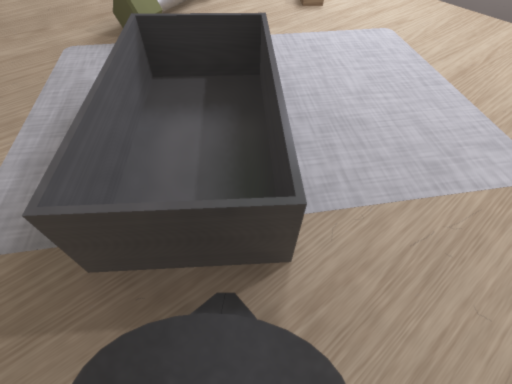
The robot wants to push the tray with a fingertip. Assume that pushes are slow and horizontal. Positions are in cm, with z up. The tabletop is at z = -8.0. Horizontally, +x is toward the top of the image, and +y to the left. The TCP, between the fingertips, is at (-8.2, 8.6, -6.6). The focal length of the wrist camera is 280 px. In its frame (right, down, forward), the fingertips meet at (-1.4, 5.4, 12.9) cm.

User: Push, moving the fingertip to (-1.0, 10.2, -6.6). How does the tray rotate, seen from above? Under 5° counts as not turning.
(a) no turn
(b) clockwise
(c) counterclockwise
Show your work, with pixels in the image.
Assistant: The push goes from (226, 308) to (207, 187).
In the image, it goes mostly up.
The center of mass is at (197, 124). Projected to the push's height, it's at (199, 130).
The push's line passes through the center of mass.
Pushing up, through the center of mass, slides it with almost no turn.
Answer: a
